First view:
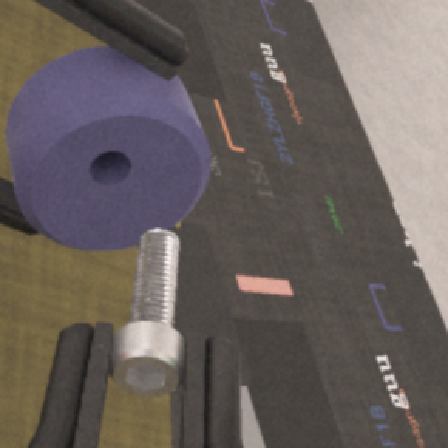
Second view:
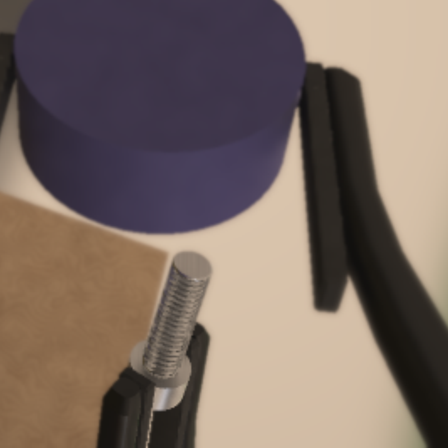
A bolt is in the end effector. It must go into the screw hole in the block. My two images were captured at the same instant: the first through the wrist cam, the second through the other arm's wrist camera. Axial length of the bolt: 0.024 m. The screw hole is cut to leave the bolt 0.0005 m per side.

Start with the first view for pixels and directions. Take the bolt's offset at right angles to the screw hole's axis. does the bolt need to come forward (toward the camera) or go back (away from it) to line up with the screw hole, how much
back, 2.6 mm

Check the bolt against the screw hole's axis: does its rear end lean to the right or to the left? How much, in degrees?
15.9° left

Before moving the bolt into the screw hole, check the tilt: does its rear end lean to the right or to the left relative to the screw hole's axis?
left

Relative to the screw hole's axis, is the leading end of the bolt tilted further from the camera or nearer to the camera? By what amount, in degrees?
5.9° further

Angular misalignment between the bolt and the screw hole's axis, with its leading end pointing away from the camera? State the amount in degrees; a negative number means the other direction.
5.9
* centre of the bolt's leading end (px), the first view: [159, 243]
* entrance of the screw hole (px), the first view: [110, 168]
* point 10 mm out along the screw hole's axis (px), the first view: [122, 209]
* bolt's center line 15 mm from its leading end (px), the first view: [151, 320]
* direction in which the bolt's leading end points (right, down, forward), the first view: [0.07, -0.73, 0.68]
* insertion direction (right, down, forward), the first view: [-0.22, -0.74, 0.64]
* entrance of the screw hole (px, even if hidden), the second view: [172, 160]
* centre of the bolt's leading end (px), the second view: [192, 264]
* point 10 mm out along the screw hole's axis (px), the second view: [166, 210]
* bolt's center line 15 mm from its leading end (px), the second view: [167, 342]
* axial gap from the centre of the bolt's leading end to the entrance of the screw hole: 21.6 mm
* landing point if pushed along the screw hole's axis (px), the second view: [209, 161]
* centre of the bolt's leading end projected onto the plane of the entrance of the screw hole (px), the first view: [129, 149]

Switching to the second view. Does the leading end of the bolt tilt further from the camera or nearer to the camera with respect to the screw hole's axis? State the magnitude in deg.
15.3° further

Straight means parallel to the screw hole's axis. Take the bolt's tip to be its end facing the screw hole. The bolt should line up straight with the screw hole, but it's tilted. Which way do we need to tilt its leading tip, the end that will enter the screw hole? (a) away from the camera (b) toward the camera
b

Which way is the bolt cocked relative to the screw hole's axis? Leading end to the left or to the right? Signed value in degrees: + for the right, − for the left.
7.5

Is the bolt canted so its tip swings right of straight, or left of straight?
Right
